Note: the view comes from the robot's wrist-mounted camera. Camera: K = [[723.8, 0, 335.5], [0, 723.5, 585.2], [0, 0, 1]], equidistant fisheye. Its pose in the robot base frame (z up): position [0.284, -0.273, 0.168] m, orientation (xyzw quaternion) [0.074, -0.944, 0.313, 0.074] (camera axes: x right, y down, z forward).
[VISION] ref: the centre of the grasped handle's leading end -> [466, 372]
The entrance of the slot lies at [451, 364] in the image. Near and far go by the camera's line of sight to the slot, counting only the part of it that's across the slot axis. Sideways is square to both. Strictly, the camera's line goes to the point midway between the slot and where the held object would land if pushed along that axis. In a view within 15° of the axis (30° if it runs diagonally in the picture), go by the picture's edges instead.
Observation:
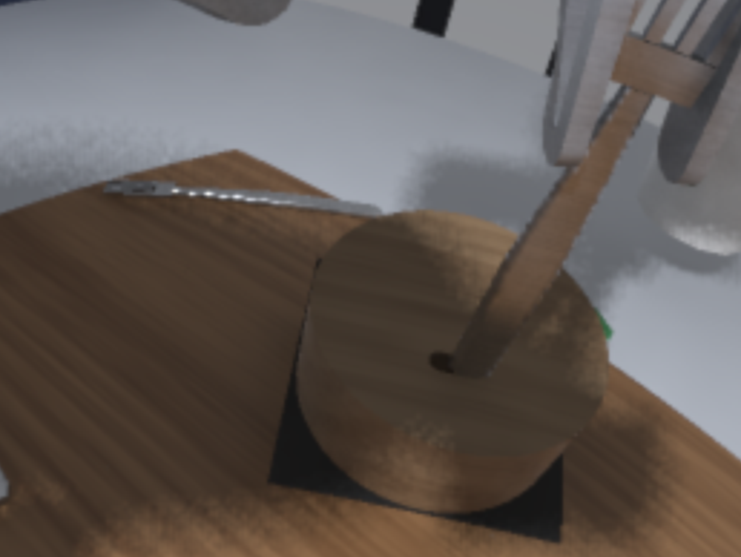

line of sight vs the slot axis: 39°
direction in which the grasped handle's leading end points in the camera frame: [-0.10, 0.16, 0.98]
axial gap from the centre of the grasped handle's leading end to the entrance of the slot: 2.4 mm
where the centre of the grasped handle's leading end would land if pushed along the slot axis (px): [464, 376]
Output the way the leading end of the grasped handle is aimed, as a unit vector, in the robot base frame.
[-0.03, -0.45, -0.89]
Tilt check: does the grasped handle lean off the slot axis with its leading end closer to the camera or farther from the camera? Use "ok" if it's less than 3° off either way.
farther
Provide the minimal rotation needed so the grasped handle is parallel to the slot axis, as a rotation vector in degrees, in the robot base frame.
[8, -1, 0]
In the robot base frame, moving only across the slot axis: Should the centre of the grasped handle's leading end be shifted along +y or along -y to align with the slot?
-y
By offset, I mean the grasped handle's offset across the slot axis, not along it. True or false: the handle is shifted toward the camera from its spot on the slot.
True
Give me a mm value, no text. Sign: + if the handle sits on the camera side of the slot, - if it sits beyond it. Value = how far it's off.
2.0
